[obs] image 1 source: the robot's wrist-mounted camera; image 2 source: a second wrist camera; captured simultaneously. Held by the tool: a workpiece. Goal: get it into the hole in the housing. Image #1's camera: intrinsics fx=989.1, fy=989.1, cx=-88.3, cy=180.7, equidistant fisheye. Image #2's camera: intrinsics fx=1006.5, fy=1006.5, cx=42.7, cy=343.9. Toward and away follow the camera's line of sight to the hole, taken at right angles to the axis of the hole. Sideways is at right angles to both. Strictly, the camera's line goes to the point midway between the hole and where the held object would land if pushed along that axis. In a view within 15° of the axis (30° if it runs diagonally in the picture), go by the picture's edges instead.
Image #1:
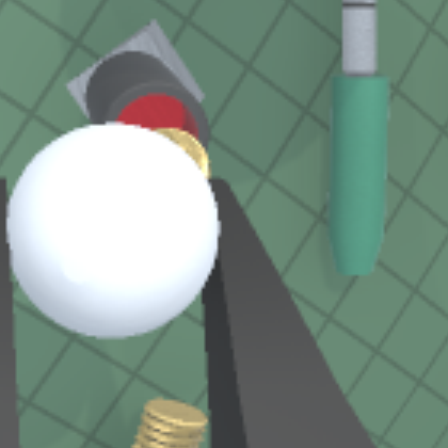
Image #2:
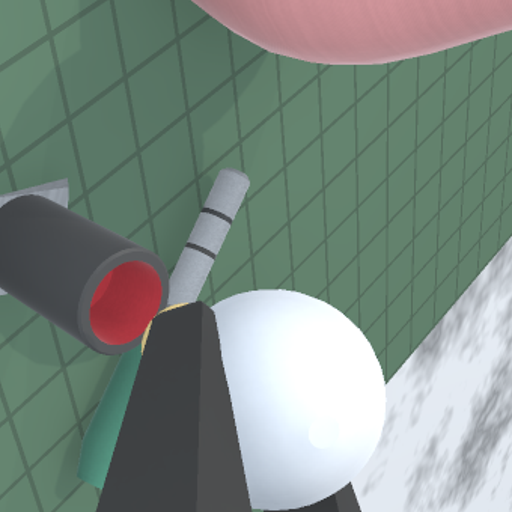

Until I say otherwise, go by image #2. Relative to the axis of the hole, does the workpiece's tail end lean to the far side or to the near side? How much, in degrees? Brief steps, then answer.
If it were straight, the workpiece would be seen about 48° from end-on
It's seen about 25° from end-on
Its tail end leans 48 - 25 = 23° to the near side, so its leading end points to the far side
Final answer: 23 degrees to the near side
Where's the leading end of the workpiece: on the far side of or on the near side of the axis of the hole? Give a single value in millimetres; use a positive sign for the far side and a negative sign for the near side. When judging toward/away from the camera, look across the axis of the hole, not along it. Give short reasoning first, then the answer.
Image #2: leading end at [181, 345], hole at [126, 303]
Image #1: leading end at [169, 168], hole at [155, 136]
Let g be the gap along the axis, d the offset away from image #2's camera, and s the offset downward in image #2
s ≈ 1.1 mm
In image #2 it looks 9.1 mm out along the axis: 0.7 g + 0.72 d = 9.1
In image #1 it looks -0.6 mm across the axis (right is positive): 0.85 d - 0.53 s = -0.6
Solving: g = 13.0 mm, d = 0.0 mm
Final answer: 0.0
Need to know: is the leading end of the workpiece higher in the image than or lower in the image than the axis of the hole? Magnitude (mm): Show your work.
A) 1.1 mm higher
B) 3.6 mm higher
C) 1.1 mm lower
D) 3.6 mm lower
Leading end at [181, 345], hole at [126, 303]
Gap along the axis ≈ 13.1 mm
Pushed straight in, it lands at [122, 309]
Its miss has a component of 7.5 px toward the bottom of the picture
Scale that way ≈ 7.05 px/mm
Offset = 7.5 / 7.05 = 1.1 mm
Final answer: C
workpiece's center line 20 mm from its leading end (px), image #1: [128, 213]
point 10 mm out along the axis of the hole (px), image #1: [166, 155]
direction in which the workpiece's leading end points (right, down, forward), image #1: [0.47, -0.27, 0.84]
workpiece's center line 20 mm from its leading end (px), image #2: [245, 384]
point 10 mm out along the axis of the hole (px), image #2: [171, 329]
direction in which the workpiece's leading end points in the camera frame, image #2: [-0.23, -0.22, 0.95]
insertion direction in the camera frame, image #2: [-0.54, -0.38, 0.75]
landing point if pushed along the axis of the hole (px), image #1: [155, 144]
